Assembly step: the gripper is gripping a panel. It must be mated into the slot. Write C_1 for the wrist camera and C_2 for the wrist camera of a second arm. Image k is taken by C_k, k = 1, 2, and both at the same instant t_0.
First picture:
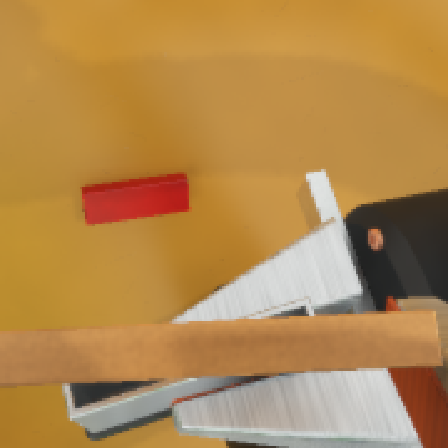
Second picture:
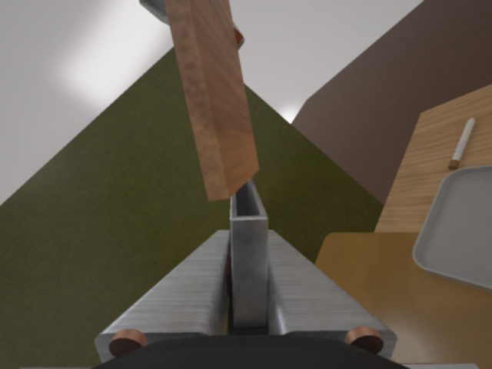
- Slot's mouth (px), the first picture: [193, 355]
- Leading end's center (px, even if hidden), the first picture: [201, 352]
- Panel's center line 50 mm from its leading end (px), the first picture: [189, 351]
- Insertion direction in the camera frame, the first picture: [0.01, 0.47, 0.88]
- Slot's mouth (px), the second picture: [243, 188]
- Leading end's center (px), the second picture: [242, 180]
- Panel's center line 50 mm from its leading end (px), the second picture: [212, 26]
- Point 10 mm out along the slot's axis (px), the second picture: [243, 161]
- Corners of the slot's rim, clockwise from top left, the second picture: [235, 175], [247, 175], [260, 215], [236, 216]
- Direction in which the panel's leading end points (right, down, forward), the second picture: [0.19, 0.97, 0.15]
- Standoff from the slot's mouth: 3 mm
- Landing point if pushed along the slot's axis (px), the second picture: [242, 189]
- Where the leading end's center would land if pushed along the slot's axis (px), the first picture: [201, 356]

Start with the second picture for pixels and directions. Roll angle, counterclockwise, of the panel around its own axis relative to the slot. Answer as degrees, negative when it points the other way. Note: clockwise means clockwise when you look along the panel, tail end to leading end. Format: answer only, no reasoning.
-15

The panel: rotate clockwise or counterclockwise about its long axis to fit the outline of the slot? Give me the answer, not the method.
Counterclockwise

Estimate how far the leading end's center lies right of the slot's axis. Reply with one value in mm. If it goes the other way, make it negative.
-1

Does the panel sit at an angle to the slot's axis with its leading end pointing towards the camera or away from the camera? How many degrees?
Towards, 4°

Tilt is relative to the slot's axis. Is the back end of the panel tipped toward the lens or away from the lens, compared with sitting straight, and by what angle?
Away from the lens, 4°

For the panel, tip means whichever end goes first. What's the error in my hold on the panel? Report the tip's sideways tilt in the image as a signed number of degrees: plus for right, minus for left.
10°

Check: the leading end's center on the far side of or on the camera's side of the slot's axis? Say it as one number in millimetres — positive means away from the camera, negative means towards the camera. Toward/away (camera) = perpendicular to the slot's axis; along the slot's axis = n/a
-1

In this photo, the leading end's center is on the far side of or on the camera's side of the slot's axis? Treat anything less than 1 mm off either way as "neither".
Camera's side

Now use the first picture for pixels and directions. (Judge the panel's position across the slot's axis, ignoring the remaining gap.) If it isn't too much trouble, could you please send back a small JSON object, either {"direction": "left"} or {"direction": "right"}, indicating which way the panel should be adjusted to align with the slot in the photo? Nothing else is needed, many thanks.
{"direction": "left"}
